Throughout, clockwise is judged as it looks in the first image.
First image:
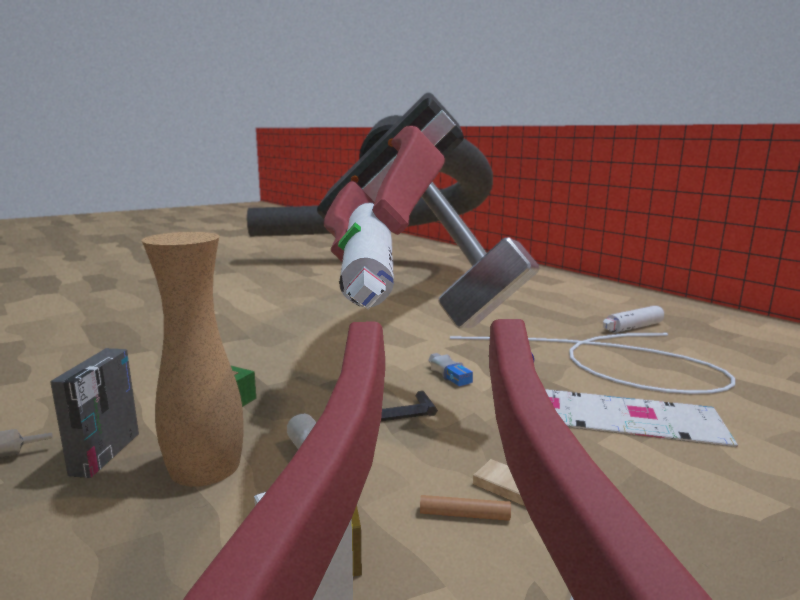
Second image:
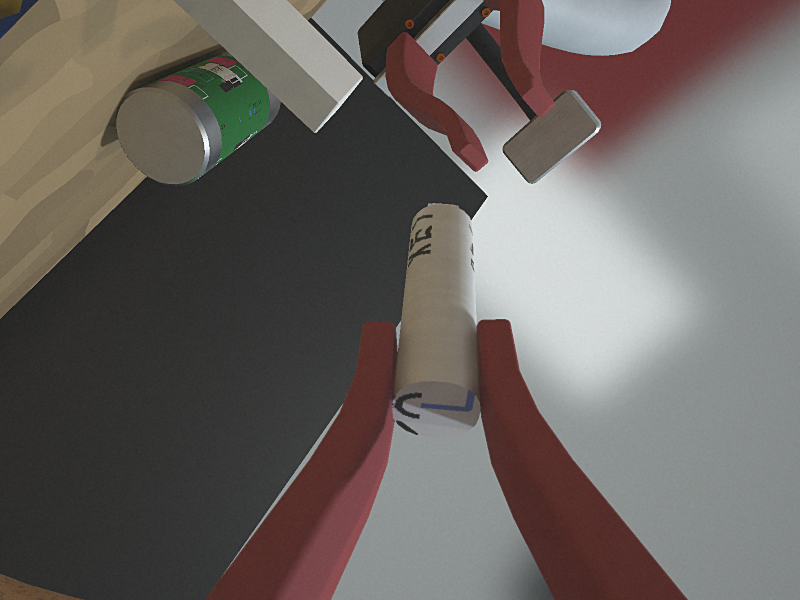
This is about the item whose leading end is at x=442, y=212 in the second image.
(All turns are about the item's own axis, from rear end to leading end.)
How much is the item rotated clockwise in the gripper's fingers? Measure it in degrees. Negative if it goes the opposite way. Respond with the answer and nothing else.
-5.7

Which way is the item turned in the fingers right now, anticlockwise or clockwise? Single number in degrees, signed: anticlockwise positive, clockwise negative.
5.7
